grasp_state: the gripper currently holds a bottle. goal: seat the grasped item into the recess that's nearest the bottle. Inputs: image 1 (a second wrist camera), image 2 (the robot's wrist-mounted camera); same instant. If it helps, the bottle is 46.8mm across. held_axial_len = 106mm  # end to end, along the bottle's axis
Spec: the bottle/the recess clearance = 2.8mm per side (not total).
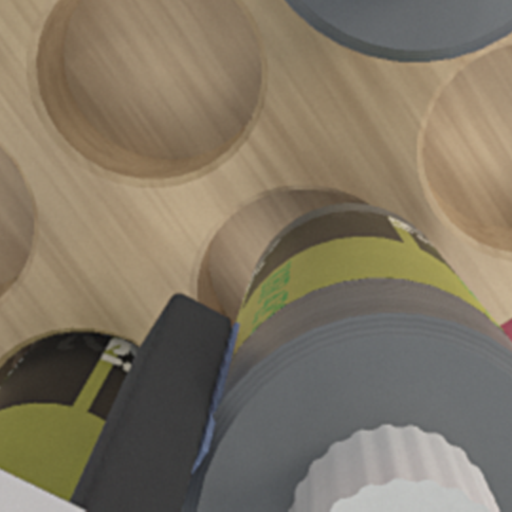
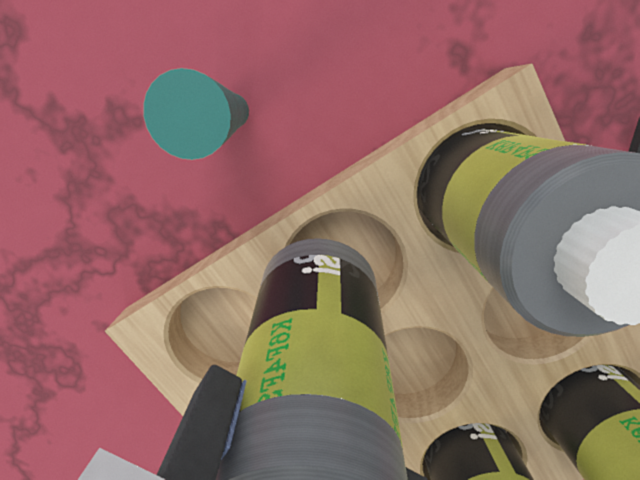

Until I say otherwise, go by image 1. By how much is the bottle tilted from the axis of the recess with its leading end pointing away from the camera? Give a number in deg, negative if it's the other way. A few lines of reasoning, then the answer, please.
Leading end at (349, 303)
50 mm back along its center line: (364, 384)
If it were straight, that would be at (353, 437)
The difference has a component of 50.9 px nearer to the camera
At about 5.54 px/mm, that's 50.9 / 5.54 = 9.2 mm
Its back end leans asin(9.2 / 50) = 11° that way, so its leading end points further from the camera
So: +11
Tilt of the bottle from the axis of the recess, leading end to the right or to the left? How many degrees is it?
left, 2°
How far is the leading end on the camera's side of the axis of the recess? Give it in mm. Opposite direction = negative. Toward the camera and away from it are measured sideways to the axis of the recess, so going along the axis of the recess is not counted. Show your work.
Image 1: leading end at (349, 303), recess at (303, 294)
Image 2: leading end at (318, 285), recess at (343, 270)
Let g be the gap along the axis, d the offset away from image 1's camera, and s the offset to the right in image 1
s ≈ 10.8 mm
In image 1 it looks 1.0 mm out along the axis: 0.42 g + 0.91 d - 0.06 s = 1.0
In image 2 it looks 4.4 mm out along the axis: 0.39 g - 0.9 d - 0.21 s = 4.4
Solving: g = 10.3 mm, d = -2.9 mm
So: +2.9
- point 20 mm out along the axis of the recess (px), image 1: (299, 334)
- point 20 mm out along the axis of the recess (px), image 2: (347, 290)
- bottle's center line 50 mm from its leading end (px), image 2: (314, 379)
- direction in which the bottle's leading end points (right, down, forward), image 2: [0.05, -0.50, 0.86]
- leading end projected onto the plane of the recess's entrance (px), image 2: (318, 275)
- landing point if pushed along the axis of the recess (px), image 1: (348, 284)
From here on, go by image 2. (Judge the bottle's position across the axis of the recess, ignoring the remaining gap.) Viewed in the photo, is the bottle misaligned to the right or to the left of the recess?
Left
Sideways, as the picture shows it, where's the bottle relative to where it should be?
Too far left
